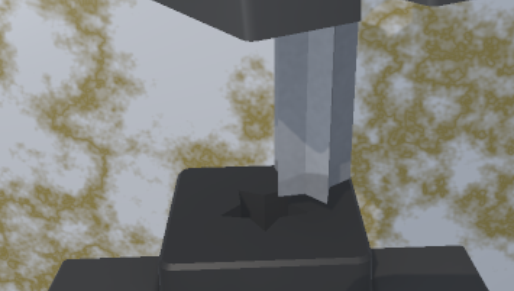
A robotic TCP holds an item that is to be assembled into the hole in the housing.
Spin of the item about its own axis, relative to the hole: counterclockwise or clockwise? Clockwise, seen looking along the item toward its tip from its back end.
Counterclockwise
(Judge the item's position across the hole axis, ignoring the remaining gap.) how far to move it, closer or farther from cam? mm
closer, 1 mm
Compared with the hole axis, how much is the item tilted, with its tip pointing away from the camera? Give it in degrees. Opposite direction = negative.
8
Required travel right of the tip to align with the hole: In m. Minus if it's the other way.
-0.005
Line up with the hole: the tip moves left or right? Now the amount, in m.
Left, 0.005 m
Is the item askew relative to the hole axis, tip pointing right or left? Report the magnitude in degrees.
Left, 1 deg
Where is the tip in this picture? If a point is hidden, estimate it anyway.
(309, 183)
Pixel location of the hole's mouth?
(264, 207)
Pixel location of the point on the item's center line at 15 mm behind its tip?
(312, 48)
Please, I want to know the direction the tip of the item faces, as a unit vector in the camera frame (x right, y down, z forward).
[-0.01, 0.92, 0.40]
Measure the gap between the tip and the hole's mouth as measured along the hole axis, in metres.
0.002 m
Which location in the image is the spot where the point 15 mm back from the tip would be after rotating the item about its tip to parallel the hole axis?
(308, 40)
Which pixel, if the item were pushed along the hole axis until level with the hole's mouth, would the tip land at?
(309, 200)
